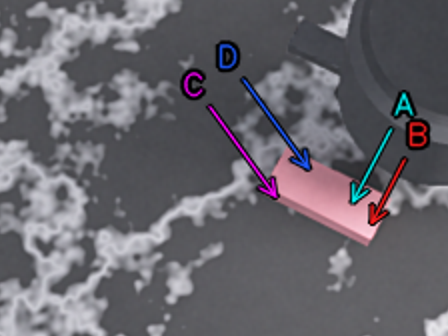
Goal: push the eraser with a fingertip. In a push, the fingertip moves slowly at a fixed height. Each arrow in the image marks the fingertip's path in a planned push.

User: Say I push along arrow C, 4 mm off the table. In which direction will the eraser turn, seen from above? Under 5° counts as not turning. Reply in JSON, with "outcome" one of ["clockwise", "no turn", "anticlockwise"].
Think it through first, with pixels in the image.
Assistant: The push goes from [209, 106] to [275, 196].
In the image, it goes mostly down.
The center of mass is at [327, 196].
The push's line passes left of the center of mass.
Pushing down, left of the center of mass, turns it counterclockwise.
Answer: {"outcome": "anticlockwise"}
